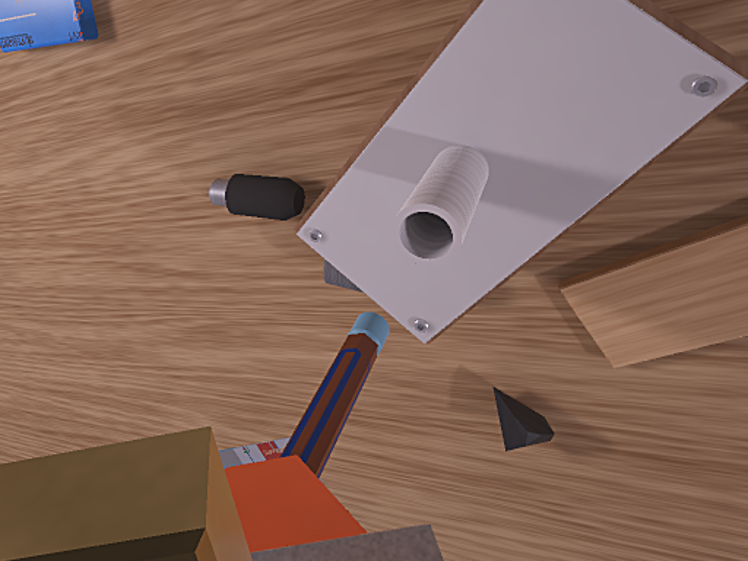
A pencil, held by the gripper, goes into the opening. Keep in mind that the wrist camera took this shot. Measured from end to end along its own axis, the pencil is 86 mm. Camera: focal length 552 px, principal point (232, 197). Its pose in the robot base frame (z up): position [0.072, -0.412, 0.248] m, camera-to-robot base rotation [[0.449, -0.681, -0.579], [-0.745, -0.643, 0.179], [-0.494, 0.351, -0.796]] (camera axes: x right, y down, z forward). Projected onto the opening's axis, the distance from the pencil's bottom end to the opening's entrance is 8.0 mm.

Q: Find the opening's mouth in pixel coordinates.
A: (425, 235)
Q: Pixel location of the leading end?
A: (374, 323)
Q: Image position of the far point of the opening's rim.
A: (414, 255)
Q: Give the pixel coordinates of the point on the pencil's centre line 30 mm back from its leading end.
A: (326, 415)
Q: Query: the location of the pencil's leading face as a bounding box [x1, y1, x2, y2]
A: [362, 313, 386, 333]
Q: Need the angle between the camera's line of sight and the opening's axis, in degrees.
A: 27.2°
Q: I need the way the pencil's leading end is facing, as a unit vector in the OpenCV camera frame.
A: [0.50, -0.41, 0.76]
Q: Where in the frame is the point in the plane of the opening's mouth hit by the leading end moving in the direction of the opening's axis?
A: (383, 306)
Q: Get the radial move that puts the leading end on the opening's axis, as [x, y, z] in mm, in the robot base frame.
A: [21.9, 5.0, 0.0]
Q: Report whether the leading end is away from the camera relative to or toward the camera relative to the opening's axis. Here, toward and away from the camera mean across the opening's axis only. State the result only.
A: away
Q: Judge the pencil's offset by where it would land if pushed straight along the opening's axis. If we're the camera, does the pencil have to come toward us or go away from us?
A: toward us
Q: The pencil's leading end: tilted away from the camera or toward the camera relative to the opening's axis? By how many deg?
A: toward, 4.1°
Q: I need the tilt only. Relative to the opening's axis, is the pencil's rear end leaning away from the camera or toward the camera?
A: away
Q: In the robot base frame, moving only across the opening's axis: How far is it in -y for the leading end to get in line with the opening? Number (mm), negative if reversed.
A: -5.0
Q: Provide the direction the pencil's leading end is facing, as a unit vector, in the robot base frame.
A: [0.07, 0.03, -1.00]
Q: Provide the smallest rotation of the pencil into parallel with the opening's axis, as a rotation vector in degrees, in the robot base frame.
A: [-2, 4, 0]
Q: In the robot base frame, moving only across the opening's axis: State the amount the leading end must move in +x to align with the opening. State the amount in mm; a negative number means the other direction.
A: 21.9
